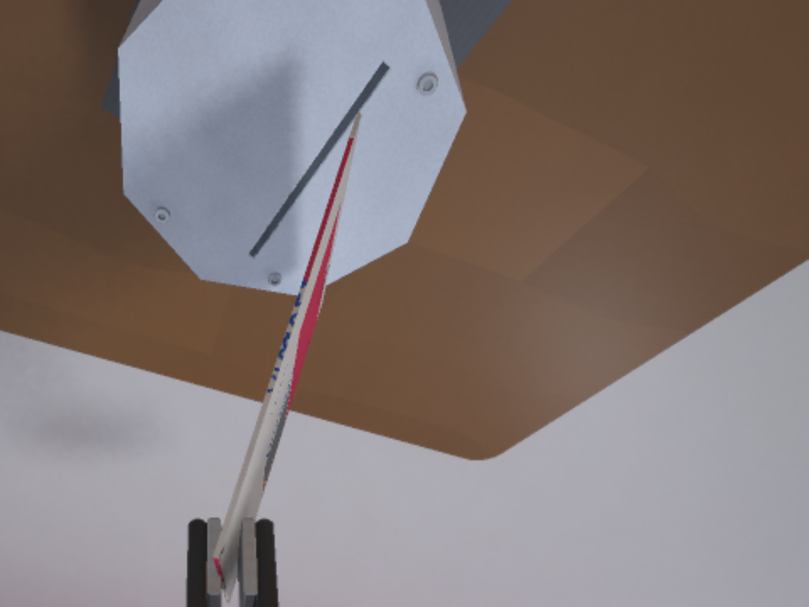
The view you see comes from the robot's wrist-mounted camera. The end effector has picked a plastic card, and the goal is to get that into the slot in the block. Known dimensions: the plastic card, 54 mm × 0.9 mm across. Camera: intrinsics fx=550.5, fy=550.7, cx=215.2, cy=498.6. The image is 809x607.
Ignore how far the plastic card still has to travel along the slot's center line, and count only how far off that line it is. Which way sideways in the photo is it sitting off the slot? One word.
right
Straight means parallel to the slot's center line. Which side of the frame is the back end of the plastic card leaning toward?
Left
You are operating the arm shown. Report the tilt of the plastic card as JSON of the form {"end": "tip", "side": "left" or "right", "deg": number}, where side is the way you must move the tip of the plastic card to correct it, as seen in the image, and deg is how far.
{"end": "tip", "side": "left", "deg": 13}
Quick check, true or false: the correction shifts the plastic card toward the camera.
False
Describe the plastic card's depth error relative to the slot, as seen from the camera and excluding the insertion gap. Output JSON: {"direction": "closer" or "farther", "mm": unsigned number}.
{"direction": "closer", "mm": 1.1}
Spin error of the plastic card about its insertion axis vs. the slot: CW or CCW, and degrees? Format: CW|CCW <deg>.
CCW 29
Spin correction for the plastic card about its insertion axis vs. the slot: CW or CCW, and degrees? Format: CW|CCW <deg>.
CW 29
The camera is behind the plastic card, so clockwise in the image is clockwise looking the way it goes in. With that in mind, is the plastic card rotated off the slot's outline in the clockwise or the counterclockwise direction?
It's rotated off in the counterclockwise direction.
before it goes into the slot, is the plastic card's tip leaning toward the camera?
yes
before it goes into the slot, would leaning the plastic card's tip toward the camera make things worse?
yes
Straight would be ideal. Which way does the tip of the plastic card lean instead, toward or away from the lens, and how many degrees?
Toward the lens, 13°
